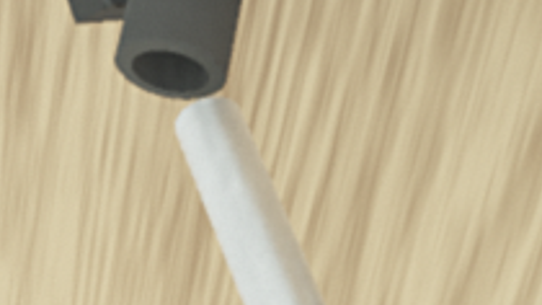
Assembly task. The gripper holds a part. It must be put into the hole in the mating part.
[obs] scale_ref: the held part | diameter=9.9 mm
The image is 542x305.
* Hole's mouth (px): (170, 71)
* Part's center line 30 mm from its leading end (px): (273, 277)
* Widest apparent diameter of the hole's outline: 79 px
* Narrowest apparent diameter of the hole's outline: 39 px
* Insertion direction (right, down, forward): [0.04, -0.87, 0.49]
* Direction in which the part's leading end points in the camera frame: [-0.44, -0.72, 0.53]
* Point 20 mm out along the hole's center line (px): (144, 190)
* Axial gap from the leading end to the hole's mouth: 6.9 mm
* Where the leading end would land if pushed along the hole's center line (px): (216, 81)
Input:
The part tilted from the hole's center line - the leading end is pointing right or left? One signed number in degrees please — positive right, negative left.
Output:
-24.1
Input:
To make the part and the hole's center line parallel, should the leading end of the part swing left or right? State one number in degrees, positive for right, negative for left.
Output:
24.1
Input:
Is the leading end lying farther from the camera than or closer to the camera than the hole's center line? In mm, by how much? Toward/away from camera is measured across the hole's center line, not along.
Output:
0.0 mm
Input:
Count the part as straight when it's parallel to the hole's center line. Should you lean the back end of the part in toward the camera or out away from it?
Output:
away
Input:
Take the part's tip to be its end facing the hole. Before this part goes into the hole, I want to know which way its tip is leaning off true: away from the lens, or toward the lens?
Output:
Away from the lens
